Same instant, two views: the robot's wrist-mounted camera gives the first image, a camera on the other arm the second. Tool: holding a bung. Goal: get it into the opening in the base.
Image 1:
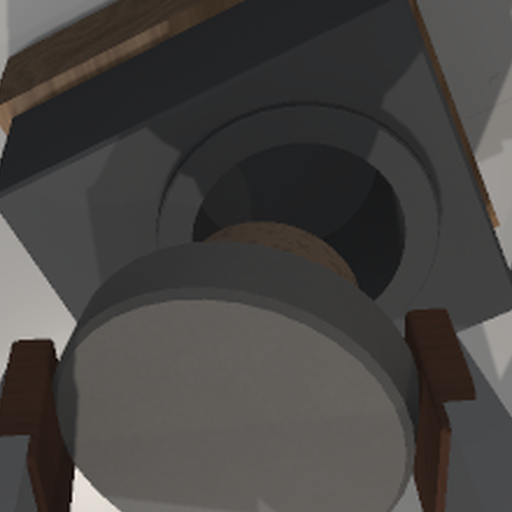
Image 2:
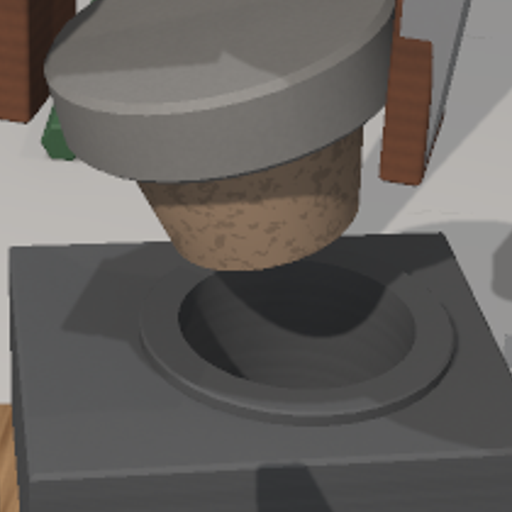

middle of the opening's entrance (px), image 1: (299, 243)
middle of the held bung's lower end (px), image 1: (270, 298)
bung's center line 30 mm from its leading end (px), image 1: (228, 441)
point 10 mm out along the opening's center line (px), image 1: (305, 276)
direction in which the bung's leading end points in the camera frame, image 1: [0.19, -0.66, 0.72]
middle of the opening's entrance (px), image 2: (297, 321)
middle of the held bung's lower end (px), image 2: (265, 217)
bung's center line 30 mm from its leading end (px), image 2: (217, 21)
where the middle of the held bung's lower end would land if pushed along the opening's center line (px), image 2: (259, 313)
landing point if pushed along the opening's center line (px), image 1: (263, 245)
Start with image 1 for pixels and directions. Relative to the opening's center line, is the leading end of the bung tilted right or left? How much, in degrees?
right, 15°
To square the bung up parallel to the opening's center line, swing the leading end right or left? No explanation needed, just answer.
left
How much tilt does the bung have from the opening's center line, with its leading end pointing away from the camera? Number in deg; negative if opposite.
-3
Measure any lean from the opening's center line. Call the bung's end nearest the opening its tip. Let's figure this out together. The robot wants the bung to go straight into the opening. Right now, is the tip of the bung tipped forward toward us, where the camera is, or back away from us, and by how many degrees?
Forward toward us, 3 degrees.
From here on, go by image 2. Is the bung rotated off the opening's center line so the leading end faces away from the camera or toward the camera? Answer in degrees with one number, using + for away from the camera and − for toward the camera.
2
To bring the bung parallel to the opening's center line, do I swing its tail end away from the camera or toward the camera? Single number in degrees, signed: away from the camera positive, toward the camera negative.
2
